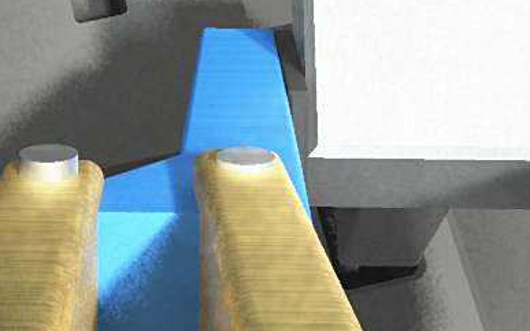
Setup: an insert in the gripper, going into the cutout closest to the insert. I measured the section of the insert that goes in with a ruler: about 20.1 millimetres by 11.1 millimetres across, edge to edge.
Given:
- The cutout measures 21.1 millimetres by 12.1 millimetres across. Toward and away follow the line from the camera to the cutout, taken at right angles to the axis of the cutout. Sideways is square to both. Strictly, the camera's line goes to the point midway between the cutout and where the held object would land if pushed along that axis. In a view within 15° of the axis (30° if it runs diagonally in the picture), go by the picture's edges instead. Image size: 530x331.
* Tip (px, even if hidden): (374, 196)
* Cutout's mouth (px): (360, 210)
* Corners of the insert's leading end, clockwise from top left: (339, 134), (403, 135), (410, 261), (344, 260)
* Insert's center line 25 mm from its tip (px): (397, 138)
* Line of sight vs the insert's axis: 18 deg
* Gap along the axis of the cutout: 8.6 mm
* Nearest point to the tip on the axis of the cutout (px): (368, 193)
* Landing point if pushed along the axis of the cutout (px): (366, 213)
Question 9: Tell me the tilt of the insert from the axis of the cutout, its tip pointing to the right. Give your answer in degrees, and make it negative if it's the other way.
1
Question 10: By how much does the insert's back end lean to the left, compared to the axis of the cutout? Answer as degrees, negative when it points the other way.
1
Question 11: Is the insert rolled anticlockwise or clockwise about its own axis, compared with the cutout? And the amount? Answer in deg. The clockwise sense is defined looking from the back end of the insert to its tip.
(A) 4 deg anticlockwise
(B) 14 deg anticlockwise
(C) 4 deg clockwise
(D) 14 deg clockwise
D
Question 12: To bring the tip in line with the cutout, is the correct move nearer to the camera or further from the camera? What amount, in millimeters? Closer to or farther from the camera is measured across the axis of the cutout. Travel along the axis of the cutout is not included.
0.1 mm further
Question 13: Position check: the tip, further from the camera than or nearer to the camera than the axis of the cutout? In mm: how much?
0.1 mm nearer
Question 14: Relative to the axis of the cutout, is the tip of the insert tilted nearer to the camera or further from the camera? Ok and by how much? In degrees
1 deg further
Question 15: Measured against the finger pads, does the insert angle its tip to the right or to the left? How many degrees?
0 deg
